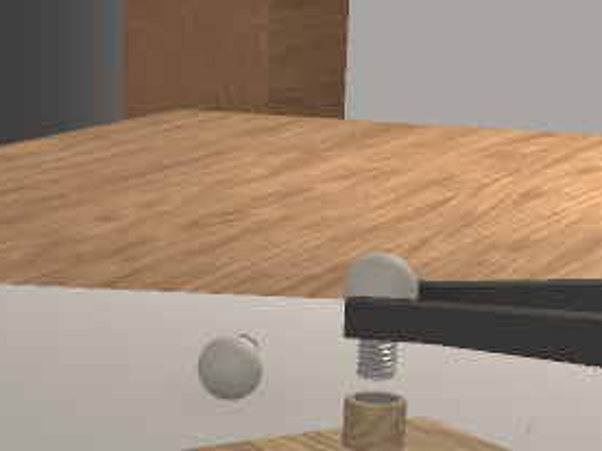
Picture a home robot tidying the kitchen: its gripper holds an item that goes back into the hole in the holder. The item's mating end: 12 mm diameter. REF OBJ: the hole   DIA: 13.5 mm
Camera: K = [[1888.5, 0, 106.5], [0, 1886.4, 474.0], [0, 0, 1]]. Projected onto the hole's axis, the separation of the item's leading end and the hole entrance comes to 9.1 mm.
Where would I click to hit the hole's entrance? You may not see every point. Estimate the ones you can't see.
(375, 398)
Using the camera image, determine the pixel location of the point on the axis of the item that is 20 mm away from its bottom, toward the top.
(379, 309)
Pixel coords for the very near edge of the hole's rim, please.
(375, 404)
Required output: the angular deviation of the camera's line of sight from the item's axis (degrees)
75
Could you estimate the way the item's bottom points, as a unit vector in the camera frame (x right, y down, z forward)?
[0.00, 0.95, 0.31]
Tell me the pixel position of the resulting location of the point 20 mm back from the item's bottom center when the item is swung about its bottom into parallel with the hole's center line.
(379, 308)
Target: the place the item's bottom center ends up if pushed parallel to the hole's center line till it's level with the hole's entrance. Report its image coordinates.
(374, 404)
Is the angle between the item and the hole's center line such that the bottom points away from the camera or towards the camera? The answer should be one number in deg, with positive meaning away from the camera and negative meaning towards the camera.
1
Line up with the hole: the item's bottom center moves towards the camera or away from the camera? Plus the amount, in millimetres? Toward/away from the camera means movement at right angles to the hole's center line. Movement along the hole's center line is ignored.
Can't tell exactly from this view: somewhere between 5.0 mm away and 16.0 mm away. I'd look again from closer, or from another side.
